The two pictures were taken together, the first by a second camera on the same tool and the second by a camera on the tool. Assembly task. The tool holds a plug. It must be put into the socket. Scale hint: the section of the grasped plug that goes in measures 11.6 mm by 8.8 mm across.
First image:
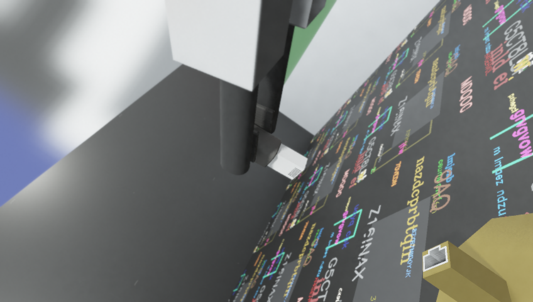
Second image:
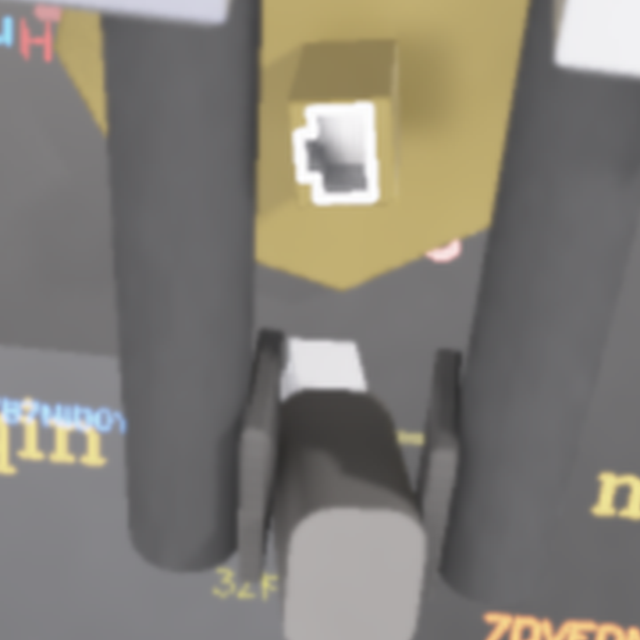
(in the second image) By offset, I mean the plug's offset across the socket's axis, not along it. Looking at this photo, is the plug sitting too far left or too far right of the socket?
It's sitting too far right.
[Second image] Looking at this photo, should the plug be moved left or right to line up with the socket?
It should be moved left.
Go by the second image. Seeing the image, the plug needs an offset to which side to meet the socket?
The left
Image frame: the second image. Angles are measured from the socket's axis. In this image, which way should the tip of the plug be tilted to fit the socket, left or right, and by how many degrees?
Right, 8 degrees
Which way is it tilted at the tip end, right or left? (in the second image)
left
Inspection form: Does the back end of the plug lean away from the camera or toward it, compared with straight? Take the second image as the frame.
The back end leans 3° toward the camera.
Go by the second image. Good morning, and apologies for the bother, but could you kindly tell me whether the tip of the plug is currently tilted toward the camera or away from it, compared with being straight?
Away
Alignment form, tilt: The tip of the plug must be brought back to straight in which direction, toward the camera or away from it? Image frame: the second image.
The tip must be brought back 3° toward the camera.
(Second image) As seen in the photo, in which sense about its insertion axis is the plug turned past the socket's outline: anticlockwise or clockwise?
clockwise
